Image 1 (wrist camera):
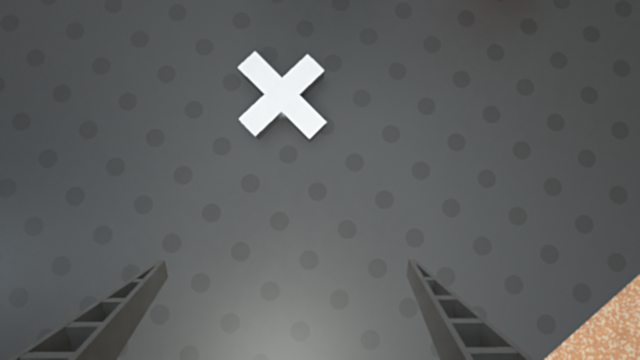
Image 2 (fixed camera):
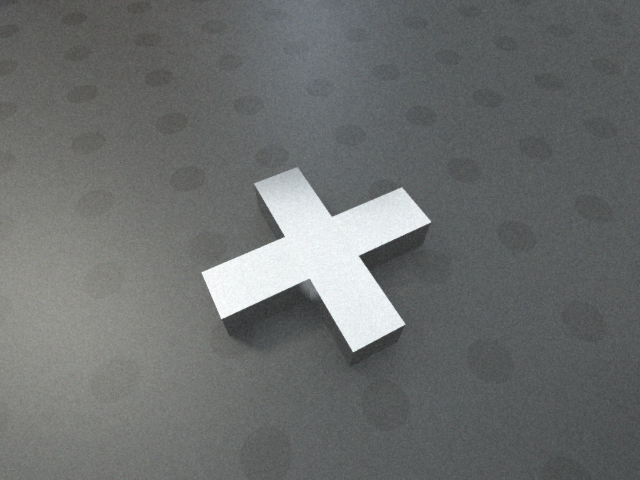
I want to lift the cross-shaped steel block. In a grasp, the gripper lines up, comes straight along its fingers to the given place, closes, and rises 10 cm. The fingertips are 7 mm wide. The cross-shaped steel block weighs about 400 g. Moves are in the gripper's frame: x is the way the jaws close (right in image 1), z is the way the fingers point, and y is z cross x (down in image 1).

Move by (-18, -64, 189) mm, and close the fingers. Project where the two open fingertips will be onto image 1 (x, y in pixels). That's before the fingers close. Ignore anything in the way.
(230, 76) and (333, 76)

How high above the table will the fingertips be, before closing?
13 mm

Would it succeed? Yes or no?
Yes
